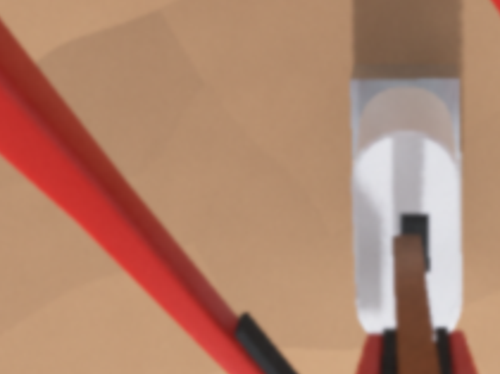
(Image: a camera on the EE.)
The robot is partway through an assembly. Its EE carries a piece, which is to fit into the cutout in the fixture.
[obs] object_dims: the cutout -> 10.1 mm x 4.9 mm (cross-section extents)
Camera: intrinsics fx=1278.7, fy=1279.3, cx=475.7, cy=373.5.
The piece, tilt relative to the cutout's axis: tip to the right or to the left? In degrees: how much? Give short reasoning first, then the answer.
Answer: Tip at [406, 264]
30 mm back along its center line: [411, 322]
If it were straight, that would be at [407, 332]
The difference has a component of 5.1 px to the right
At about 7.21 px/mm, that's 5.1 / 7.21 = 0.7 mm
Its tail end leans asin(0.7 / 30) = 1° that way, so its tip points to the left
Answer: left, 1 degree
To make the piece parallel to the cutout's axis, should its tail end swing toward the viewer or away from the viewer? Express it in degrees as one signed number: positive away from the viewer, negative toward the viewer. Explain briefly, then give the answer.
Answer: If it were straight, the piece would be seen about 18° from end-on
It's seen about 15° from end-on
Its tail end leans 18 - 15 = 3° toward the viewer, so its tip points away from the viewer
Answer: 3
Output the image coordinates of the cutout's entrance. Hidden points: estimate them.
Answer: [414, 243]
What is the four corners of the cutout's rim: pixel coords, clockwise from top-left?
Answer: [399, 213], [429, 213], [430, 272], [400, 273]
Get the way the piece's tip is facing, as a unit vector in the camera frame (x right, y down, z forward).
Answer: [-0.07, -0.35, 0.93]
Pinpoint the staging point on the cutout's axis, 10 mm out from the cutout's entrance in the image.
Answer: [415, 262]
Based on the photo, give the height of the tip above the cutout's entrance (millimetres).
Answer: 4.0 mm
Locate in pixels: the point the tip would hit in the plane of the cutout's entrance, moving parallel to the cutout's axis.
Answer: [406, 256]
